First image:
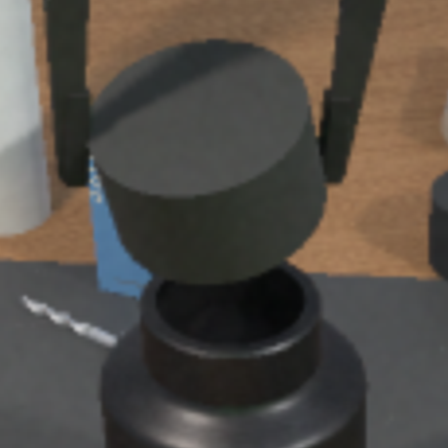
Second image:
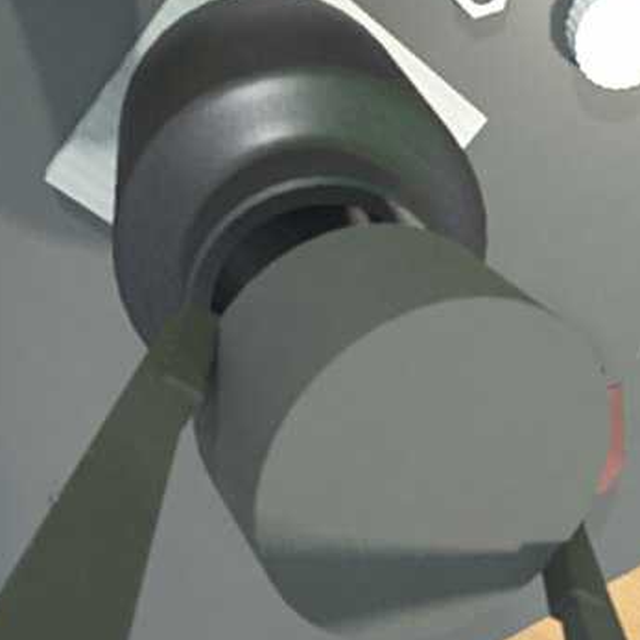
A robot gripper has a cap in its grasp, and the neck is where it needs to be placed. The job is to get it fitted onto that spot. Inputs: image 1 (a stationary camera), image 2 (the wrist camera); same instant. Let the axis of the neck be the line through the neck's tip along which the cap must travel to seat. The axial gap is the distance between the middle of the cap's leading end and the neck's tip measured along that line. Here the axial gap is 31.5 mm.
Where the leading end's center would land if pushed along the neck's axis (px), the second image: (334, 312)
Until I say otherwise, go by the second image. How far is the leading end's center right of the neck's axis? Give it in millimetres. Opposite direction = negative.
2.0
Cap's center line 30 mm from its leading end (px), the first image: (198, 119)
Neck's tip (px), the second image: (323, 312)
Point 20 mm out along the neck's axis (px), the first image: (228, 239)
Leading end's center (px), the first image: (221, 206)
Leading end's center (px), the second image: (360, 390)
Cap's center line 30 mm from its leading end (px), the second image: (440, 479)
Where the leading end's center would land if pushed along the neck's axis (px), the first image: (225, 302)
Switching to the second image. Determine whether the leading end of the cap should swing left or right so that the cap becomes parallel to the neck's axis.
Right
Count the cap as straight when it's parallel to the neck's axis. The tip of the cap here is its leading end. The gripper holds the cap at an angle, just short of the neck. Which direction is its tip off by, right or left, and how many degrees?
Left, 13 degrees
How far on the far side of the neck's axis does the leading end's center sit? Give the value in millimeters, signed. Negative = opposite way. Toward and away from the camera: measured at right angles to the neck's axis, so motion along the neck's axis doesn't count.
0.7
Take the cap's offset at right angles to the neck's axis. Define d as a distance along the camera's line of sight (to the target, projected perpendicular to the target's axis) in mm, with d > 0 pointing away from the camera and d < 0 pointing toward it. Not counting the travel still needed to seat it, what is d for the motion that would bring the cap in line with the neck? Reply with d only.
-0.7
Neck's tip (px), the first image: (230, 299)
